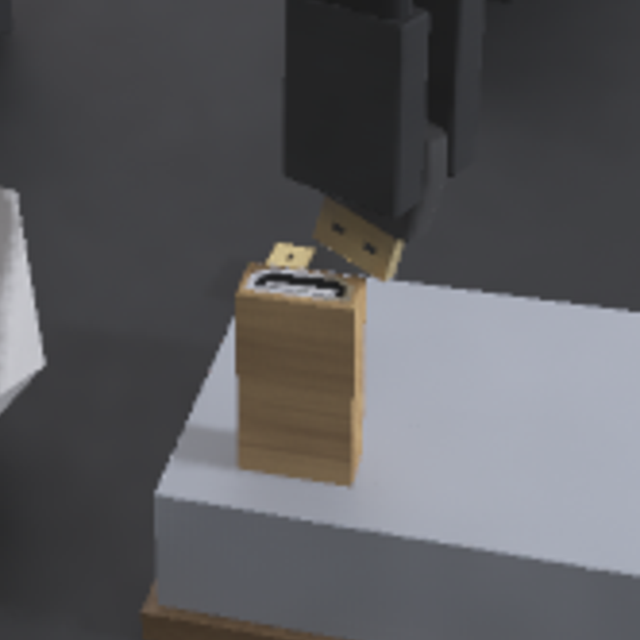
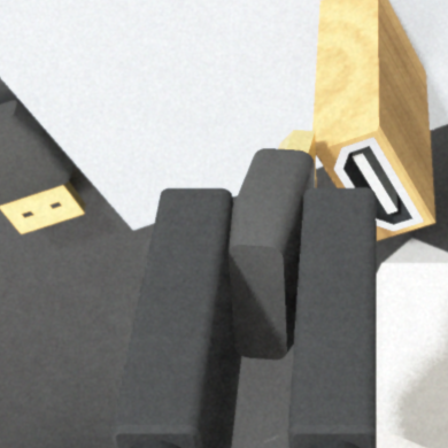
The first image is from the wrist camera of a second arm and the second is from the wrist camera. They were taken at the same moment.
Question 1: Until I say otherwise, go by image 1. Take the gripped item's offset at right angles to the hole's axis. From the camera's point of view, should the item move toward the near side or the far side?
Toward the near side.
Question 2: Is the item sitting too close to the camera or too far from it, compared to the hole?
Too far
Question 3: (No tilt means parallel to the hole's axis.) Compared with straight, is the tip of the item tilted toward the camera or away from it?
The tip is tilted 2.2° away from the camera.
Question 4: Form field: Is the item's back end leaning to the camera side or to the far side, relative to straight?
The back end leans 2.2° to the camera side.
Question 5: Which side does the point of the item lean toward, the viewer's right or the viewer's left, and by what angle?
The viewer's left, 13.7°
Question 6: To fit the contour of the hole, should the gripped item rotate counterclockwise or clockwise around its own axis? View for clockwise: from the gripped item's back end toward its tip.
counterclockwise
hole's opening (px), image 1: [301, 284]
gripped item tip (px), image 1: [355, 256]
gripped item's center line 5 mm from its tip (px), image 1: [363, 230]
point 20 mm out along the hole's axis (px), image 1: [301, 170]
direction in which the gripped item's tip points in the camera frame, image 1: [-0.22, 0.89, 0.41]
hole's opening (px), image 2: [375, 188]
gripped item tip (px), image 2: [298, 177]
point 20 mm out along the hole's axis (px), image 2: [376, 307]
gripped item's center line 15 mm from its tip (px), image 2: [277, 244]
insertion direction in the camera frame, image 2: [0.00, -0.70, 0.71]
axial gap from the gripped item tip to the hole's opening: 0.2 cm
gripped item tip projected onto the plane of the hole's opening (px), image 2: [299, 169]
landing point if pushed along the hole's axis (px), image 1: [355, 265]
